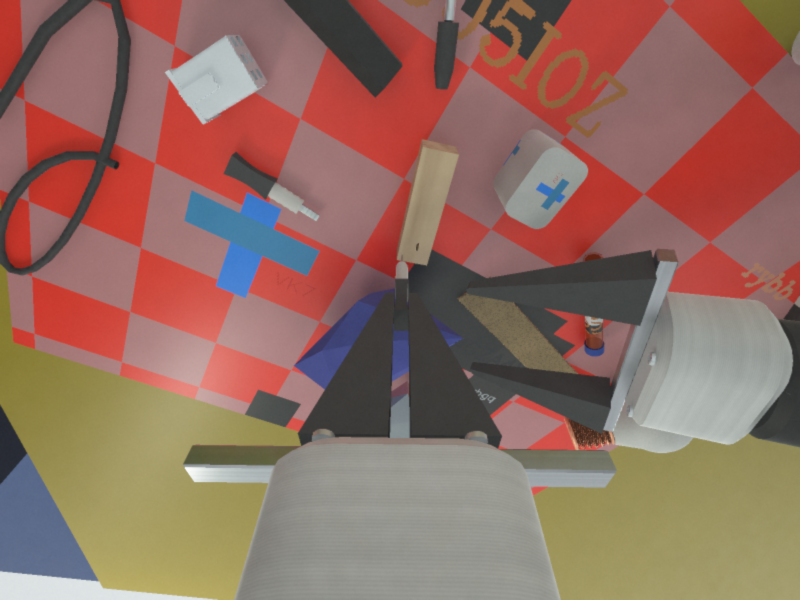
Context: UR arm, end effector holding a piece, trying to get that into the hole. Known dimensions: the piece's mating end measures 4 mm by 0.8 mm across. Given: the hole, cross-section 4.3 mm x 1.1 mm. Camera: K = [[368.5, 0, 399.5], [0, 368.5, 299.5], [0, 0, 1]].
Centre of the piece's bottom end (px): [402, 258]
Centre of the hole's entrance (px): [417, 247]
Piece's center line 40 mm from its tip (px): [401, 309]
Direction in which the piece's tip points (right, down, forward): [0.01, -0.61, 0.79]
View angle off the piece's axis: 31°
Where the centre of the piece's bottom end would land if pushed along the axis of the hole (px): [402, 247]

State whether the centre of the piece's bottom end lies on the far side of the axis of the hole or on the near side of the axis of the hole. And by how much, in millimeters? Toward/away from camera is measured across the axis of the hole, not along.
Far side, 0.2 mm

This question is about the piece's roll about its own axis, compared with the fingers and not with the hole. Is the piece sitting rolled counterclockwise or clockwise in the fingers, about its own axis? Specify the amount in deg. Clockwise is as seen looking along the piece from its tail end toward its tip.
Hard to tell from this view: somewhere between 14° clockwise and 21° counterclockwise. A closer look or another angle would help.

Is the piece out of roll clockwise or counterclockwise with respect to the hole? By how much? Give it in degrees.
Unclear from this view: probably between 18° clockwise and 17° counterclockwise. I'd look again from closer, or from another side.

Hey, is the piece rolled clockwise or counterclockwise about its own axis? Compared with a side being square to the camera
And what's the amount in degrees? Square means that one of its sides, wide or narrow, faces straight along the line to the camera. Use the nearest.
Hard to tell from this view: somewhere between 7° clockwise and 28° counterclockwise. I'd look again from closer, or from another side.
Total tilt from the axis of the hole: 0°
